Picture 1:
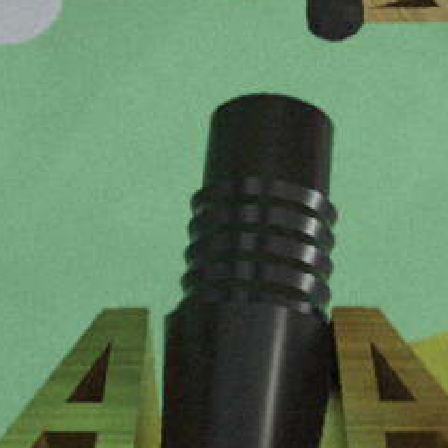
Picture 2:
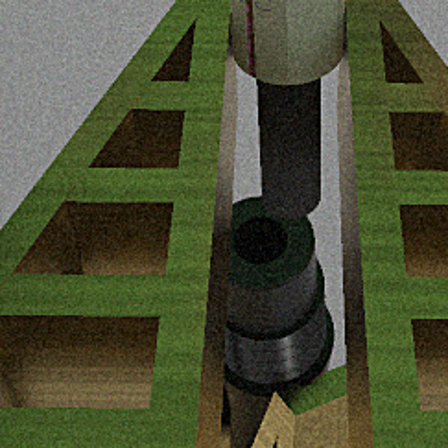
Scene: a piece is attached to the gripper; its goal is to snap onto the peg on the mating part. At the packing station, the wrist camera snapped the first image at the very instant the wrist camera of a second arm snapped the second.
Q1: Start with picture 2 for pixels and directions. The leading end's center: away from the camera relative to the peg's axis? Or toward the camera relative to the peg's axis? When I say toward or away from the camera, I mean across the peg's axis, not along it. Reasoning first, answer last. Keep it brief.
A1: Picture 2: leading end at [260, 239], peg at [291, 204]
Picture 1: leading end at [272, 125], peg at [336, 30]
Let g be the gap along the axis, d the offset away from picture 2's camera, and s the offset to the right in picture 2
s ≈ -3.8 mm
In picture 2 it looks 4.2 mm out along the axis: 0.69 g - 0.73 d - 0.02 s = 4.2
In picture 1 it looks 9.2 mm out along the axis: 0.75 g + 0.3 d + 0.59 s = 9.2
Solving: g = 12.7 mm, d = 6.4 mm
Final answer: away
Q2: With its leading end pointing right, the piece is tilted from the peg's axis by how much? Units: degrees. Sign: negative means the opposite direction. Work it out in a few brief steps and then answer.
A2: Leading end at [260, 239]
30 mm back along its center line: [273, 357]
If it were straight, that would be at [267, 386]
The difference has a component of 7.2 px right
At about 7.03 px/mm, that's 7.2 / 7.03 = 1.0 mm
Its rear end leans asin(1.0 / 30) = 2° that way, so its leading end points left
Final answer: -2
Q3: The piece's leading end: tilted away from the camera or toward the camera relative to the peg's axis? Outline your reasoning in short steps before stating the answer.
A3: Leading end at [260, 239]
30 mm back along its center line: [273, 357]
If it were straight, that would be at [267, 386]
The difference has a component of 27.6 px away from the camera
At about 6.28 px/mm, that's 27.6 / 6.28 = 4.4 mm
Its rear end leans asin(4.4 / 30) = 8° that way, so its leading end points toward the camera
Final answer: toward
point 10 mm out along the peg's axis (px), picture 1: [340, 102]
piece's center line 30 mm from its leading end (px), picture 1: [244, 397]
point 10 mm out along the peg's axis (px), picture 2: [292, 265]
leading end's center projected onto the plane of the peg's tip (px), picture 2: [256, 164]
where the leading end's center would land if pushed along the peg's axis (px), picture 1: [270, 33]
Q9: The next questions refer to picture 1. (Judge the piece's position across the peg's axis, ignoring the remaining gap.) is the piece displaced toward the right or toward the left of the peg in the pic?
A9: toward the left
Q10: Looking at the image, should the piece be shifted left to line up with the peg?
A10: No
